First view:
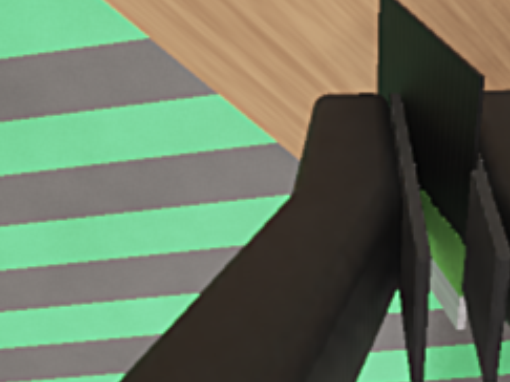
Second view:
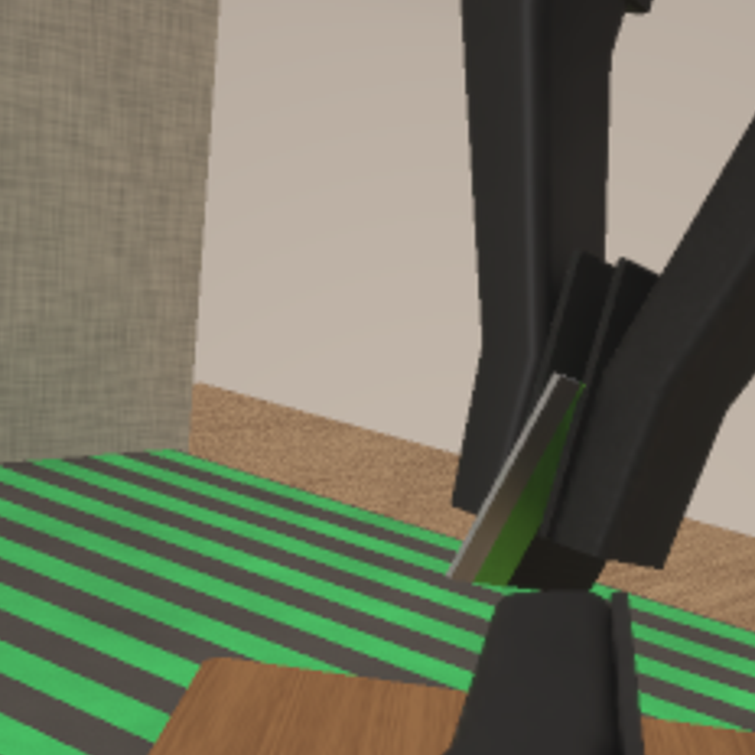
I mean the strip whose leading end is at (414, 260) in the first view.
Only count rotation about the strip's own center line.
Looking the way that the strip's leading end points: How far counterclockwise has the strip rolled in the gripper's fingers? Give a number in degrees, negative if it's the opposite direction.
16
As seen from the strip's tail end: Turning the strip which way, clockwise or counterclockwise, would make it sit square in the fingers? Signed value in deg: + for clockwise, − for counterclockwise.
16
